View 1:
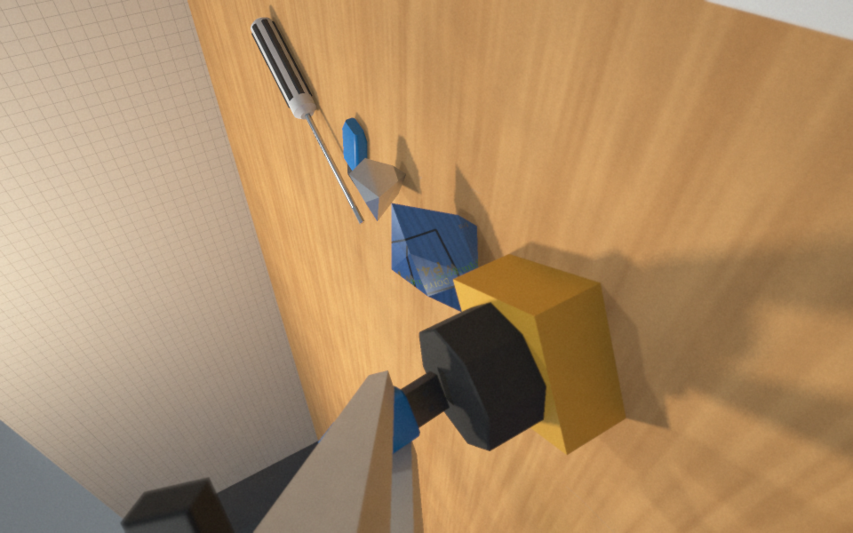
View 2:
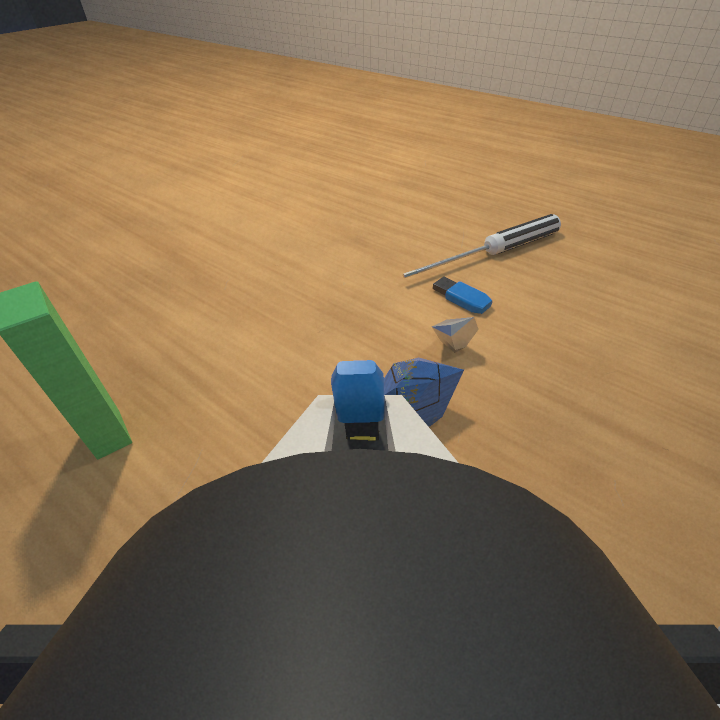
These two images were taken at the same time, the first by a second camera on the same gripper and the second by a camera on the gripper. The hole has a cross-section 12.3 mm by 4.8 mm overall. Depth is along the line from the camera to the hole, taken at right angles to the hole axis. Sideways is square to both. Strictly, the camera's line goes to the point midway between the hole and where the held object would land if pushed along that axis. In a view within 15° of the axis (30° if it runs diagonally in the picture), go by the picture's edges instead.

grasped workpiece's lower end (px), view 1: (440, 389)
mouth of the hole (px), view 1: (445, 386)
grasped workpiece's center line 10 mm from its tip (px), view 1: (413, 406)
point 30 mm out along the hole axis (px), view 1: (356, 432)
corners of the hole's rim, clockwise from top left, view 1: (436, 366), (443, 371), (454, 406), (447, 399)
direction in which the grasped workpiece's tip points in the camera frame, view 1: [0.81, -0.42, 0.41]
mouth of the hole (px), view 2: (362, 434)
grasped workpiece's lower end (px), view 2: (362, 431)
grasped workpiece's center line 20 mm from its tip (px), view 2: (359, 401)
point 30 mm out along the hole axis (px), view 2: (362, 381)
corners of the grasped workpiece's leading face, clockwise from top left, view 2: (346, 426), (378, 425), (378, 436), (346, 437)
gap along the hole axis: 2 mm
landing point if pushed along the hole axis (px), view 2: (362, 434)
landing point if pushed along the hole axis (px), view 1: (445, 386)

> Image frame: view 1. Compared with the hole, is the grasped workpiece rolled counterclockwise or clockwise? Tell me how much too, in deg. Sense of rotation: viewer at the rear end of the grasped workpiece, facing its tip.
counterclockwise, 3°

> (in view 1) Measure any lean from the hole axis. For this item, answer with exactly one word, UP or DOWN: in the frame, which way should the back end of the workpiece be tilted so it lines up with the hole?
UP

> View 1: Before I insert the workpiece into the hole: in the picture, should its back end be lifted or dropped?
Lifted
